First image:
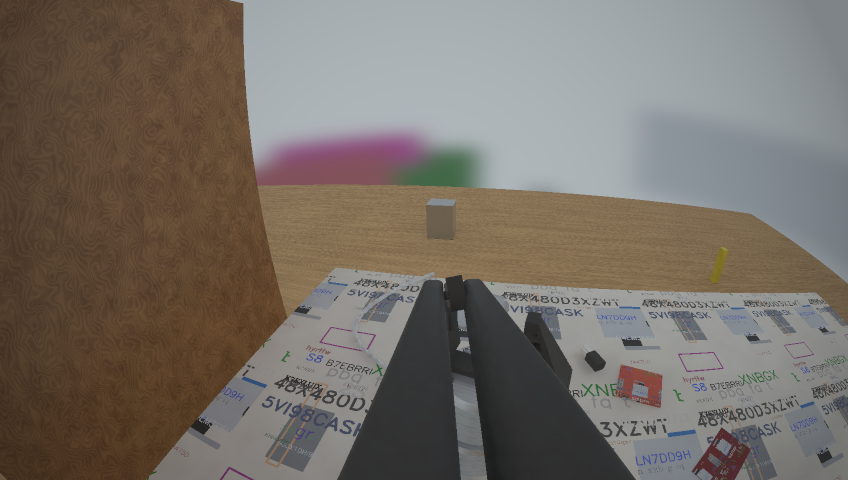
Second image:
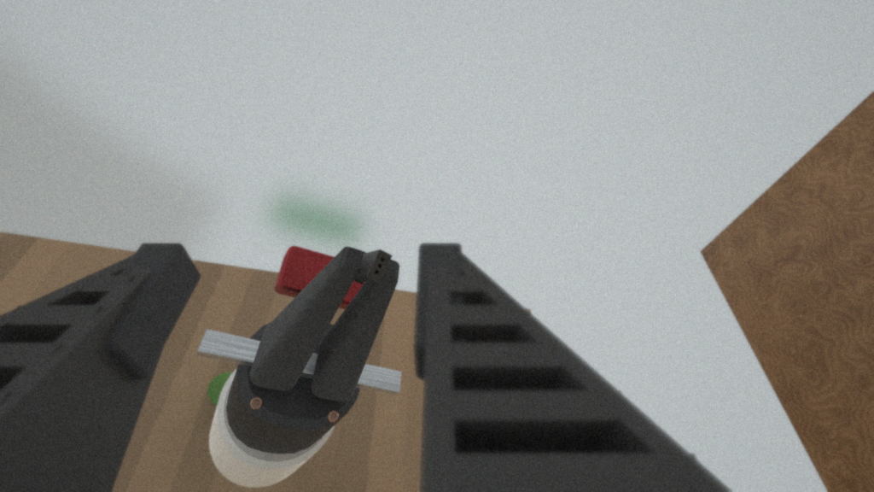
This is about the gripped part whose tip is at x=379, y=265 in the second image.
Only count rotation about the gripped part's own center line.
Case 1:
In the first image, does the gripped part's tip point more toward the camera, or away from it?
away
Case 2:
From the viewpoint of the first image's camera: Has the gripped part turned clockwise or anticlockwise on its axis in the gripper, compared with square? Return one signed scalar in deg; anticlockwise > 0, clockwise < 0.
9.2
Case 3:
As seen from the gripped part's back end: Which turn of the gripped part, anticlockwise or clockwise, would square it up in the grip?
clockwise
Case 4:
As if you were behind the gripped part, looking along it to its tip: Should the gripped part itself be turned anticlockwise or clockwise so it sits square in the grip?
clockwise
